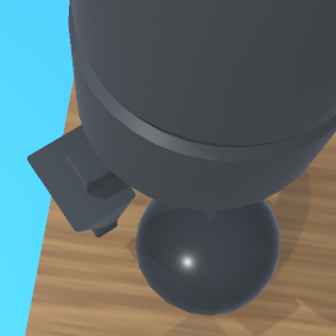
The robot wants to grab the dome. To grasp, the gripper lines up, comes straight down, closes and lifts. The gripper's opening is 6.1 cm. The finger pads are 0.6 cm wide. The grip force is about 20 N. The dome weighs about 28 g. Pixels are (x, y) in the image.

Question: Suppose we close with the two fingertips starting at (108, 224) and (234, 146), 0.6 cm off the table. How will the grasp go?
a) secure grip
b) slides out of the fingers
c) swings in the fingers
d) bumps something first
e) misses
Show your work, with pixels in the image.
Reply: Way in: clear.
The fingers overlap it by 0.9 cm from their tips.
They meet a corner or a slope.
That's too steep for friction to hold.
Answer: b
